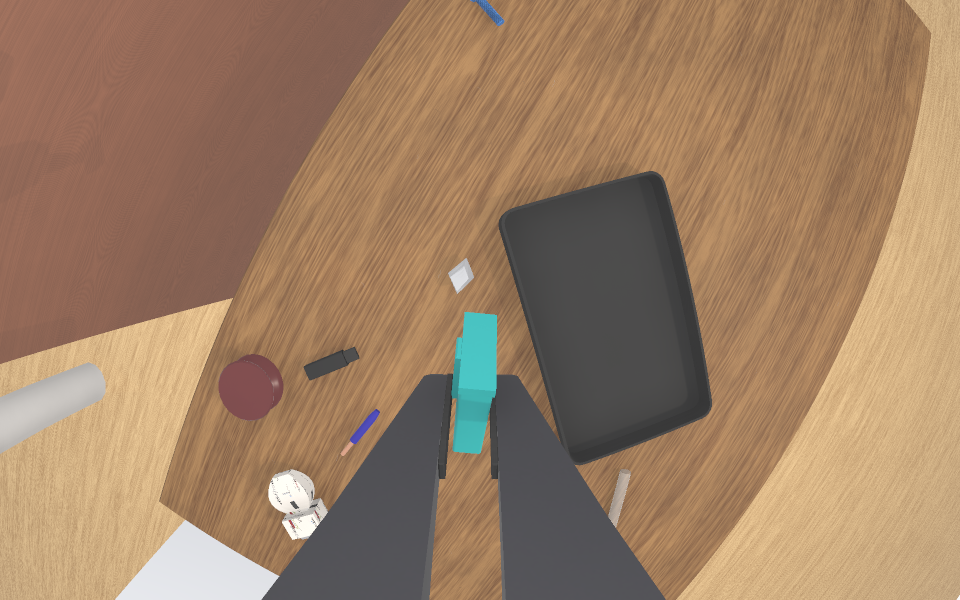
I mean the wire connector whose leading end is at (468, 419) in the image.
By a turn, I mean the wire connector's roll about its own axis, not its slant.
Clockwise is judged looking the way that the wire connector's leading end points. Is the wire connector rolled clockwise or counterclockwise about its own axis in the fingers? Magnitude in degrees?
2 degrees clockwise
